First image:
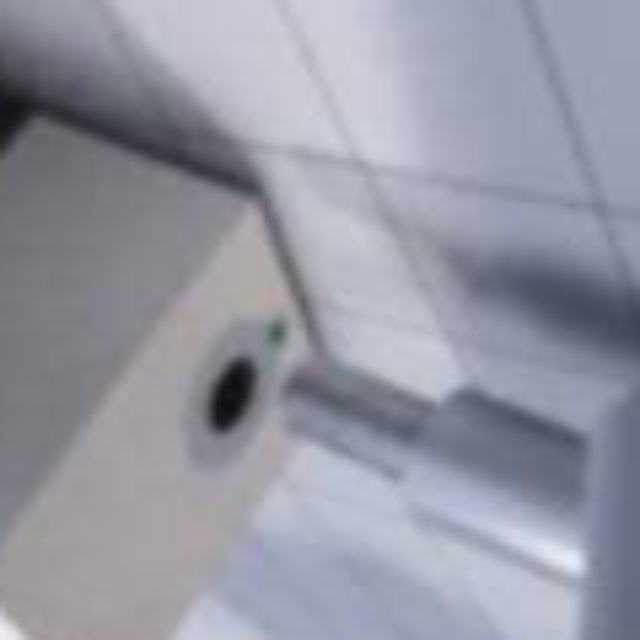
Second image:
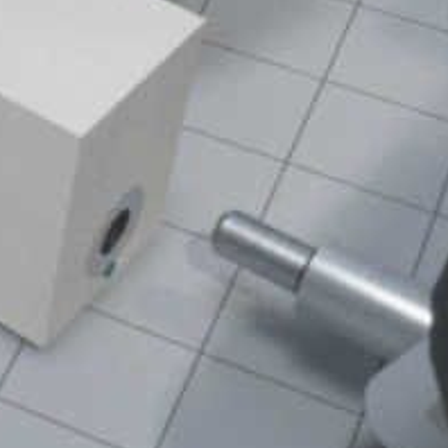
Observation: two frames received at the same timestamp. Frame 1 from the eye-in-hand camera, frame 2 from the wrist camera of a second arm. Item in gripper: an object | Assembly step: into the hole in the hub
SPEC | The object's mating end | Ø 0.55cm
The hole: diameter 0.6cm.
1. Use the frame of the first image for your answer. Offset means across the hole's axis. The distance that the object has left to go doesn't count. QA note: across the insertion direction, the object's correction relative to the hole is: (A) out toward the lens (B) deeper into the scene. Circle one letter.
B
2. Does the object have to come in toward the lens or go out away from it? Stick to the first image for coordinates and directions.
out
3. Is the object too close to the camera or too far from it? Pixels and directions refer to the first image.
Too close
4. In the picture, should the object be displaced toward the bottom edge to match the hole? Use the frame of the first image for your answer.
Yes
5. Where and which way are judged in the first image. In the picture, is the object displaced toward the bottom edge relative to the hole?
No
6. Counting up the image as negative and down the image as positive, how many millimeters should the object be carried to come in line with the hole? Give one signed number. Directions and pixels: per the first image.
+2 mm
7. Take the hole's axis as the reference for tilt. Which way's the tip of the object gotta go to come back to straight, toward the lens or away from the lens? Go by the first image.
Toward
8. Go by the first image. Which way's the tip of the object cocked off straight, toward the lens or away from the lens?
Away
